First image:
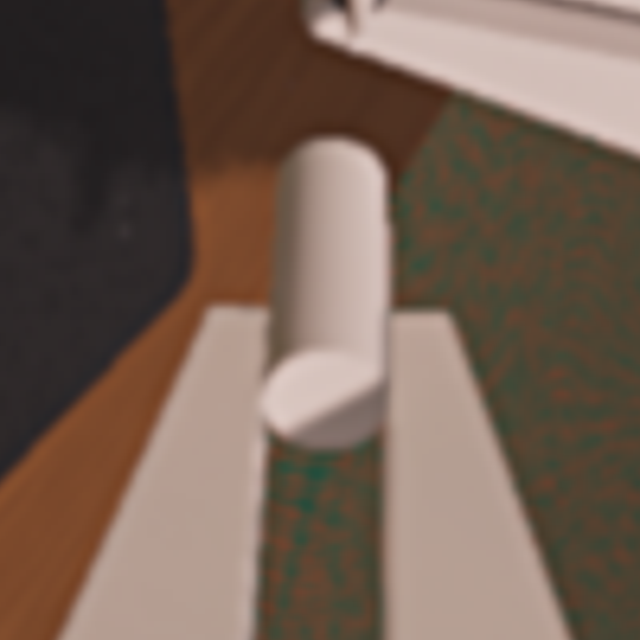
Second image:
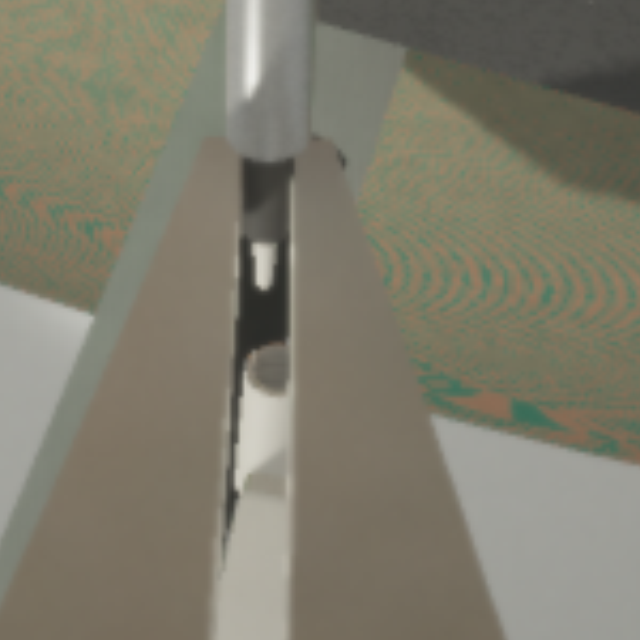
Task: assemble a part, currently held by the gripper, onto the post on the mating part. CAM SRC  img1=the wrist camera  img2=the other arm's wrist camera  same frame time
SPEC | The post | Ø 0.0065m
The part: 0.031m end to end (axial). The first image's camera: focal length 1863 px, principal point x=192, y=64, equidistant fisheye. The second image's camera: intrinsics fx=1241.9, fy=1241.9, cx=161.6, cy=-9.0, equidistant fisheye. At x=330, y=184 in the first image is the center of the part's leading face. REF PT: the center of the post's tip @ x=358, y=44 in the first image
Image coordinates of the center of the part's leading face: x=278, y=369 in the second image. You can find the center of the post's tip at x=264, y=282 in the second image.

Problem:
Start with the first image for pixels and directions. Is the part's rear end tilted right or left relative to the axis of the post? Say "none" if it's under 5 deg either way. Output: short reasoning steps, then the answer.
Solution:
Leading end at x=330, y=184
30 mm back along its center line: x=326, y=391
If it were straight, that would be at x=324, y=401
The difference has a component of 2.5 px right
At about 12.78 px/mm, that's 2.5 / 12.78 = 0.2 mm
Its rear end leans asin(0.2 / 30) = 0° that way
So: none
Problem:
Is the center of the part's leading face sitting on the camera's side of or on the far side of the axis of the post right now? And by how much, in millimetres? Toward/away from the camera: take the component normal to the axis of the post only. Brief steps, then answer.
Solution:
The first image: leading end at x=330, y=184, post at x=358, y=44
The second image: leading end at x=278, y=369, post at x=264, y=282
Let g be the gap along the axis, d the offset away from the first image's camera, and s the offset to the right in the first image
s ≈ -2.5 mm
In the first image it looks 12.8 mm out along the axis: 0.51 g + 0.86 d + 0.01 s = 12.8
In the second image it looks 2.5 mm across the axis (right is positive): 0.98 d - 0.21 s = 2.5
Solving: g = 21.7 mm, d = 2.0 mm
So: Far side, 2.0 mm
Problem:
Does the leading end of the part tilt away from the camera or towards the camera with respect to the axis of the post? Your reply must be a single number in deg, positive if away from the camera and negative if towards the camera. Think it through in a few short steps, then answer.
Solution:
If it were straight, the part would be seen about 35° from end-on
It's seen about 33° from end-on
Its rear end leans 35 - 33 = 2° towards the camera, so its leading end points away from the camera
So: 2
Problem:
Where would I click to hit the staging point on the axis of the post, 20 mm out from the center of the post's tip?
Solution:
x=358, y=154
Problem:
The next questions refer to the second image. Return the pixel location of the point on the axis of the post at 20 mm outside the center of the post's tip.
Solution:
x=260, y=372
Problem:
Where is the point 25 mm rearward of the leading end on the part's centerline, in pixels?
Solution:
x=267, y=460
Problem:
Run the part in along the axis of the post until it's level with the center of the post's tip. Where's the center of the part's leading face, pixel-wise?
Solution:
x=283, y=271
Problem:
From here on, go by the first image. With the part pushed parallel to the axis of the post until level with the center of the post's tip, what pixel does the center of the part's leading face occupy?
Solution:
x=333, y=61
